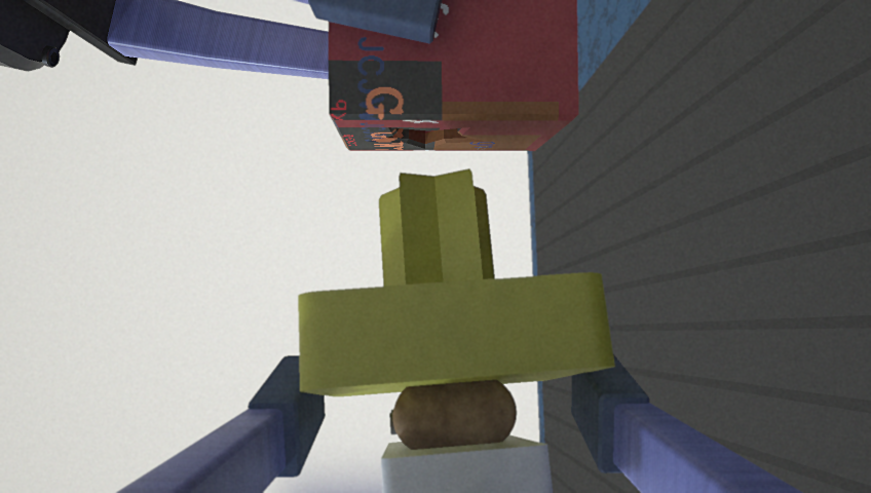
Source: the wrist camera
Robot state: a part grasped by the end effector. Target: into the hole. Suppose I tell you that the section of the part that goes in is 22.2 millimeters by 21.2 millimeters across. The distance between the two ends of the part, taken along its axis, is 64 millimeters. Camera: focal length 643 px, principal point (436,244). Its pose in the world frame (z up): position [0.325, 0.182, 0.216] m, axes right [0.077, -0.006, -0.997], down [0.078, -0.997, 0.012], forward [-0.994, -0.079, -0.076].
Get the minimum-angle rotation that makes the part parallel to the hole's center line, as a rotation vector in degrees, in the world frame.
[-3, 0, -13]
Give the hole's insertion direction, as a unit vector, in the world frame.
[-0.10, 0.99, 0.00]
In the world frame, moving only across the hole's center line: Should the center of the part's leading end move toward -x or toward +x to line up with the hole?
-x
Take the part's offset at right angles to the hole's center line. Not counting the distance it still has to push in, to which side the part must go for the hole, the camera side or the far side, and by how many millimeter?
To the far side, 9.1 mm.
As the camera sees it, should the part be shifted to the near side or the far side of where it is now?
the far side
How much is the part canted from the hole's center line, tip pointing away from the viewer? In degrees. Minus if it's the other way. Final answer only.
13
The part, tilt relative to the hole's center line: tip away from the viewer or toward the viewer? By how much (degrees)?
Away, 13°
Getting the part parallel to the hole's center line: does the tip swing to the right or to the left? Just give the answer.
Right
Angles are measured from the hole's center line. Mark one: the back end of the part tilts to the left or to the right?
right
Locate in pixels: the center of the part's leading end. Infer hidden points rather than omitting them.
(433,186)
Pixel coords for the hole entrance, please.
(427,137)
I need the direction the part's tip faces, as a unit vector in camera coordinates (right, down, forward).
[-0.08, -0.97, 0.24]
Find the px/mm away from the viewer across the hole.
0.9
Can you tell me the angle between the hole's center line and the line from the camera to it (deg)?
79°
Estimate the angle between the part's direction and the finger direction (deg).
67°
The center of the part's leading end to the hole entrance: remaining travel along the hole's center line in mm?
11.4 mm
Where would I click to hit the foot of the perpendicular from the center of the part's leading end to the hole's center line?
(427,191)
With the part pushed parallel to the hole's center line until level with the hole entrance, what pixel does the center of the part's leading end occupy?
(432,129)
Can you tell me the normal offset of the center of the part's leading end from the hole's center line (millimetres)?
9.2 mm
